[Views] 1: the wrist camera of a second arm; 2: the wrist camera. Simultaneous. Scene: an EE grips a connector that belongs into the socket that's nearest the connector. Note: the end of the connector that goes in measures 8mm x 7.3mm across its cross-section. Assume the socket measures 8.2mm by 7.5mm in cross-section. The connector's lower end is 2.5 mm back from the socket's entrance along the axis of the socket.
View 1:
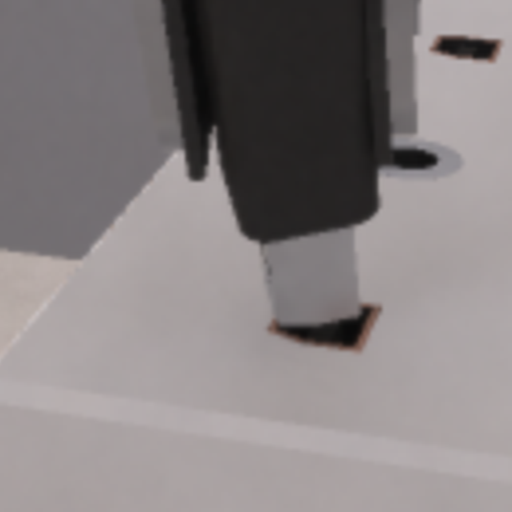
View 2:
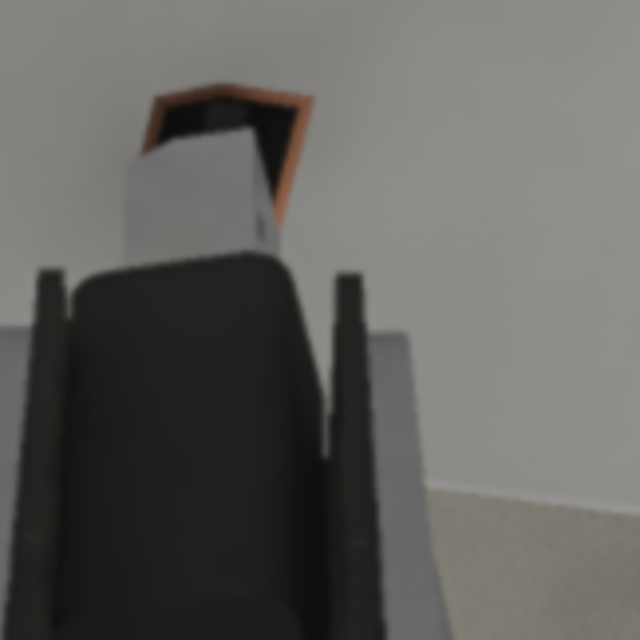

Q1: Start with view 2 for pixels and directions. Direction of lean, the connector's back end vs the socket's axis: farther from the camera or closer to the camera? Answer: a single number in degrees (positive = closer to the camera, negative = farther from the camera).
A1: -13
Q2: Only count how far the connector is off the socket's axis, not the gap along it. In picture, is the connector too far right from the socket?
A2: No
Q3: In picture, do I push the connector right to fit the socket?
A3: Yes
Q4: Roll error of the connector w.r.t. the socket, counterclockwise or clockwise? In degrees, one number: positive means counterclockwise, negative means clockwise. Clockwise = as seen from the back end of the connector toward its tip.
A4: 25
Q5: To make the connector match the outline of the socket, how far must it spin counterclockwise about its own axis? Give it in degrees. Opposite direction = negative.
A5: -25
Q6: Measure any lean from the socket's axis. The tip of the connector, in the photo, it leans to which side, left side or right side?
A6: right
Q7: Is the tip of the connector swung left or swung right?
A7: It's swung right.
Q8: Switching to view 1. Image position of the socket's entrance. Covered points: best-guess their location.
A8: (323, 321)
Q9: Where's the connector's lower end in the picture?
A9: (311, 297)
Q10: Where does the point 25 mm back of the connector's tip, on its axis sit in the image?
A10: (283, 56)
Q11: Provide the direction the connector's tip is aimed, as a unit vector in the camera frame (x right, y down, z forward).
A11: [0.07, 0.68, 0.73]
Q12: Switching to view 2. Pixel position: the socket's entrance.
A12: (218, 161)
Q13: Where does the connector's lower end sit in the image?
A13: (201, 187)
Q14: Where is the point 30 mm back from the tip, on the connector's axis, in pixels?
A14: (195, 614)
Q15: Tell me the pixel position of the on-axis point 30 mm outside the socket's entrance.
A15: (294, 450)
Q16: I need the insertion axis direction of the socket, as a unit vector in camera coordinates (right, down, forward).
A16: [-0.12, -0.42, 0.90]
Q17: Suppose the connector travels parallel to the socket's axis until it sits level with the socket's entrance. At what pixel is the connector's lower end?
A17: (196, 167)
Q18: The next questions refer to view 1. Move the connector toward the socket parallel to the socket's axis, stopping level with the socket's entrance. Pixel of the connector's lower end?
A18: (310, 322)
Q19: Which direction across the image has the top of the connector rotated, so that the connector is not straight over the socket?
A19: Left
